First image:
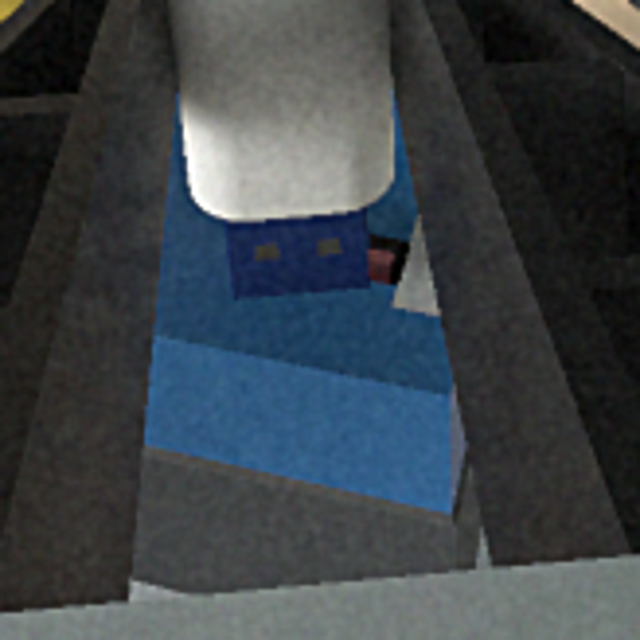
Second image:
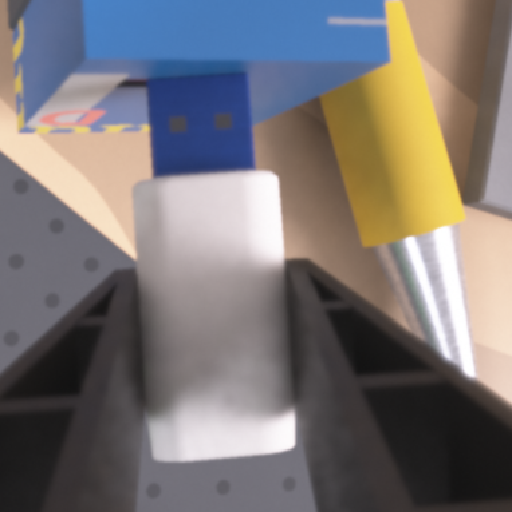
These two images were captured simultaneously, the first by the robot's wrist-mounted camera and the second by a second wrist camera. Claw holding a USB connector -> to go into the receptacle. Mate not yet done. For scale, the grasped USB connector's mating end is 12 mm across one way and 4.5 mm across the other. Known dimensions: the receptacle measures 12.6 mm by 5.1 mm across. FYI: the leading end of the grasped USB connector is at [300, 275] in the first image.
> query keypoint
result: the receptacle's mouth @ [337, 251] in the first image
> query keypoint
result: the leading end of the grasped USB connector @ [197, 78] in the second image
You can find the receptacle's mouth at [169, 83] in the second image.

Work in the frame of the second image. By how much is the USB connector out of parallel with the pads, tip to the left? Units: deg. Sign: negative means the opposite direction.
1

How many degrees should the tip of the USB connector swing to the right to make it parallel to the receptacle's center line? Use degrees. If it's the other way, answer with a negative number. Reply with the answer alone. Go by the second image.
0

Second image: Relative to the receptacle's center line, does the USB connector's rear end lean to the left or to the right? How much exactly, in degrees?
0°

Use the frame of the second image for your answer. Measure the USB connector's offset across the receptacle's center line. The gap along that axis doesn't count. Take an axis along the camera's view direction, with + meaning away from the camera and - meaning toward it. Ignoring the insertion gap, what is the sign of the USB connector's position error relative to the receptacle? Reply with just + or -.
-

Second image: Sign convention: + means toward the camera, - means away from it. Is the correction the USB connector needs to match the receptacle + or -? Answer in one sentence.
The correction is -.

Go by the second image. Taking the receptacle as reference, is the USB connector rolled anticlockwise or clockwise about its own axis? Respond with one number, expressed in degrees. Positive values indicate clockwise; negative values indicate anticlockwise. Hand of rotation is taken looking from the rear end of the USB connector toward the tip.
-19

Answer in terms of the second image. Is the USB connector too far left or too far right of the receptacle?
right

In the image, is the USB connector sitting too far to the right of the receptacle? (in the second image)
Yes
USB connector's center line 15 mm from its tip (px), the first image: [290, 148]
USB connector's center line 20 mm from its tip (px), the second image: [209, 246]
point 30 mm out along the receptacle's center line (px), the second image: [187, 332]
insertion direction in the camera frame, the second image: [-0.08, -0.99, 0.12]
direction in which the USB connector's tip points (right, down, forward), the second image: [-0.08, -0.99, 0.12]
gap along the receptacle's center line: 0.2 mm
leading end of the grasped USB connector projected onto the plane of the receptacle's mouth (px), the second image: [197, 77]
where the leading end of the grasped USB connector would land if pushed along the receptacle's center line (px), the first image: [300, 276]

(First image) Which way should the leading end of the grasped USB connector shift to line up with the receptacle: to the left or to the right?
right
